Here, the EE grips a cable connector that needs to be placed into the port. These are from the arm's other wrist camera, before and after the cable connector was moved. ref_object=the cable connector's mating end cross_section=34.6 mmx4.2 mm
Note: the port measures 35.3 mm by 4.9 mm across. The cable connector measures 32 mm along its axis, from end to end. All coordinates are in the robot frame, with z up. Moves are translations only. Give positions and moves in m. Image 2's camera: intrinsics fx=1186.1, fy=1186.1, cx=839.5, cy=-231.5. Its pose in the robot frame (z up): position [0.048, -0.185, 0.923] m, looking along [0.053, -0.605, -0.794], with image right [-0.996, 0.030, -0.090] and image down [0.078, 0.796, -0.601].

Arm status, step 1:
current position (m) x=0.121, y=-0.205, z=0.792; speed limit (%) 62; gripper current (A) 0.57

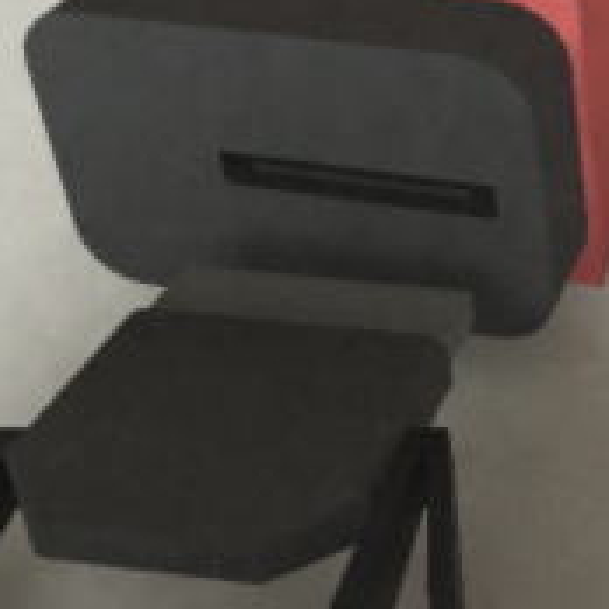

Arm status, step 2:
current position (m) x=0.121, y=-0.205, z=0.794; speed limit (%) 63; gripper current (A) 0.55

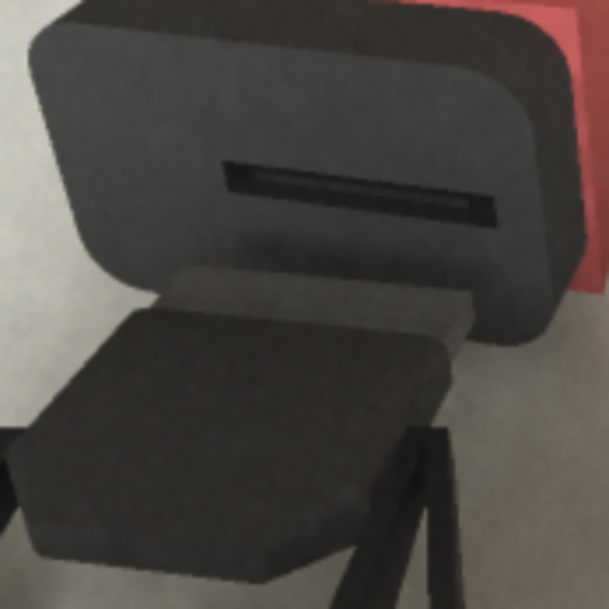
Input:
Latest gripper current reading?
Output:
0.55 A
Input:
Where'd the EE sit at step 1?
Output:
x=0.121, y=-0.205, z=0.792
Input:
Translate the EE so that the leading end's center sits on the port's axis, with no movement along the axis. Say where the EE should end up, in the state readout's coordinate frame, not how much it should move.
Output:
x=0.120, y=-0.209, z=0.800
